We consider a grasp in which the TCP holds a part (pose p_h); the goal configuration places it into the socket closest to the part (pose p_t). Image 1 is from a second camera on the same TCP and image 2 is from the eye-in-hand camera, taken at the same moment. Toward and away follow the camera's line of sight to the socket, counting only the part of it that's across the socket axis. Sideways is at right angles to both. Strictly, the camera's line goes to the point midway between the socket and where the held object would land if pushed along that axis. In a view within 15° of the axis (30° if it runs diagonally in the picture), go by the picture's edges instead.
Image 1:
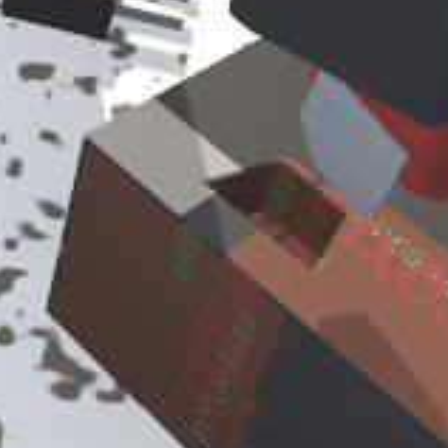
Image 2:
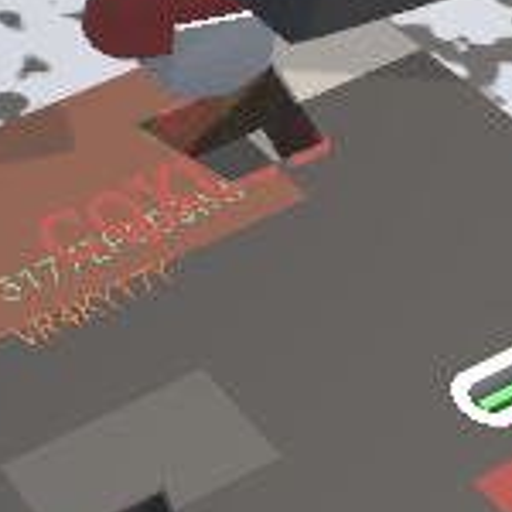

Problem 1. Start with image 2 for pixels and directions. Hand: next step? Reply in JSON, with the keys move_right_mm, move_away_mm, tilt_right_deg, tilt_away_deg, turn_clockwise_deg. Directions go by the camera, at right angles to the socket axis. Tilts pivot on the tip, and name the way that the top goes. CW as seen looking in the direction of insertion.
{"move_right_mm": 4.3, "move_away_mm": 4.0, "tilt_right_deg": -1, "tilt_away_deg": 5, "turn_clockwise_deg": -16}
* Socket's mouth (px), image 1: (285, 205)
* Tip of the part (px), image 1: (352, 183)
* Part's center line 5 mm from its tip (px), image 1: (370, 149)
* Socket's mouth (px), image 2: (240, 126)
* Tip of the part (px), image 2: (194, 78)
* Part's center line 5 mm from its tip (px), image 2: (200, 38)
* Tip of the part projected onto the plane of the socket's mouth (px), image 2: (185, 149)
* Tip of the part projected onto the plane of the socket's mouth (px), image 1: (327, 239)
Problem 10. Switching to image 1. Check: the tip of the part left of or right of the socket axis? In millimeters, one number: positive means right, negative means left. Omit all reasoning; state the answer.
5
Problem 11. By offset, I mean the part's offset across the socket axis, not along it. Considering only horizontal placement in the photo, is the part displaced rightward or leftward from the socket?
It's displaced rightward.
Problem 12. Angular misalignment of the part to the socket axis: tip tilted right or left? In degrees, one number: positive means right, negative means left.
-4
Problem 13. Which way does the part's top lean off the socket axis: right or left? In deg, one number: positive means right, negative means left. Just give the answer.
4
